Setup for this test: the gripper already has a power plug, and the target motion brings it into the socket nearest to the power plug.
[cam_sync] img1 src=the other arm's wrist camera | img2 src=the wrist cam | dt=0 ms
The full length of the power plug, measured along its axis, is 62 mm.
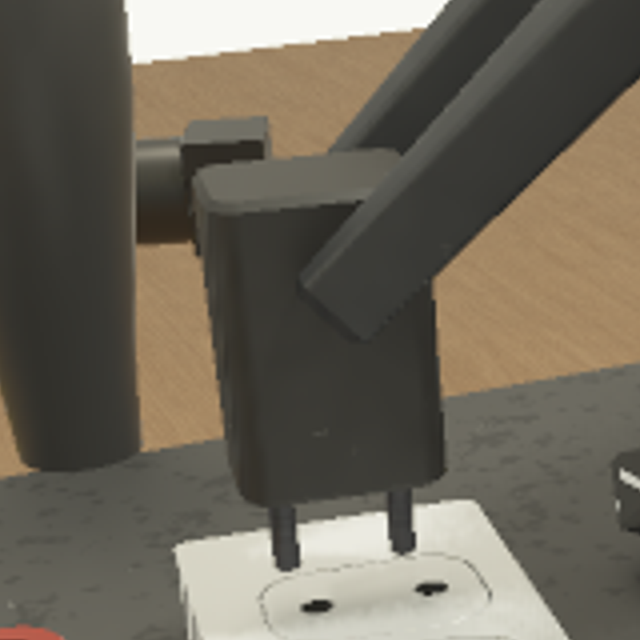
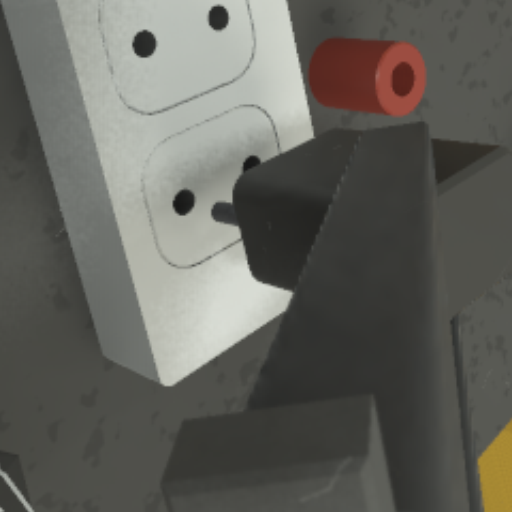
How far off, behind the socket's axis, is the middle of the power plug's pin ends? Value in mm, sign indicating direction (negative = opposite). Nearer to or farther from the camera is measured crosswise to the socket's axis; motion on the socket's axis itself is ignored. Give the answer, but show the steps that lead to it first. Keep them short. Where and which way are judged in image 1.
Image 1: tip at x=346, y=559, socket at x=374, y=597
Image 2: tip at x=252, y=193, socket at x=219, y=184
Let g be the gap along the axis, d the offset away from image 1's camera, and s the offset to the right in image 1
s ≈ -3.9 mm
In image 1 it looks 6.6 mm out along the axis: 0.92 g + 0.4 d = 6.6
In image 2 it looks 0.3 mm across the axis (down is positive): 0.9 d + 0.43 s = 0.3
Solving: g = 6.2 mm, d = 2.2 mm
Final answer: 2.2

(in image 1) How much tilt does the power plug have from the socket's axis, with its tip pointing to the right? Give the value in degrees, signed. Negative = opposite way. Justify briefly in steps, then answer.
Tip at x=346, y=559
50 mm back along its center line: x=315, y=254
If it were straight, that would be at x=309, y=251
The difference has a component of 5.8 px to the right
At about 6.68 px/mm, that's 5.8 / 6.68 = 0.9 mm
Its back end leans asin(0.9 / 50) = 1° that way, so its tip points to the left
Final answer: -1

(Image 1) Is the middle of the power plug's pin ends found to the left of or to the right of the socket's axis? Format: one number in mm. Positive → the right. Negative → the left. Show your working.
Tip at x=346, y=559, socket at x=374, y=597
Gap along the axis ≈ 6.3 mm
Pushed straight in, it lands at x=350, y=594
Its miss has a component of 24.0 px to the left
Scale that way ≈ 6.12 px/mm
Offset = 24.0 / 6.12 = 3.9 mm
Final answer: -3.9

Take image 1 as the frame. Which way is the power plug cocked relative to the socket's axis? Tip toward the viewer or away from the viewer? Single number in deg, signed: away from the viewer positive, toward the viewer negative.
2

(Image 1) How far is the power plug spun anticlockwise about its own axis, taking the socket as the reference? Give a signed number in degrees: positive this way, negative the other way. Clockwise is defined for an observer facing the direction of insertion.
-1

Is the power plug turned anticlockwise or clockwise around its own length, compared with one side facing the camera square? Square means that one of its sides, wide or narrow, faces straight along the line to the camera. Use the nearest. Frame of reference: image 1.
Anticlockwise

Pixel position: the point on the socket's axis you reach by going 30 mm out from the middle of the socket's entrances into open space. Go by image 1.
x=354, y=421

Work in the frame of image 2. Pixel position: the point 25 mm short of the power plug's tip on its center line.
x=331, y=208

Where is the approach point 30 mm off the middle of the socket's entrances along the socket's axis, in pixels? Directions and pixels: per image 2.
x=313, y=206

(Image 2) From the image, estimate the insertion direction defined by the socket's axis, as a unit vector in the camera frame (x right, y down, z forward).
[-0.75, -0.07, 0.66]

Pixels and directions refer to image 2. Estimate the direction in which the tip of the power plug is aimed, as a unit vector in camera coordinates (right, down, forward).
[-0.73, -0.04, 0.68]

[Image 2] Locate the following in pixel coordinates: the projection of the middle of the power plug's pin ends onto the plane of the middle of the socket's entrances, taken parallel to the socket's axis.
x=234, y=189

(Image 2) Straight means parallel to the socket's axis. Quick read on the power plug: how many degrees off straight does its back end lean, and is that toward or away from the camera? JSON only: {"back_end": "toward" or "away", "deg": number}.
{"back_end": "toward", "deg": 2}
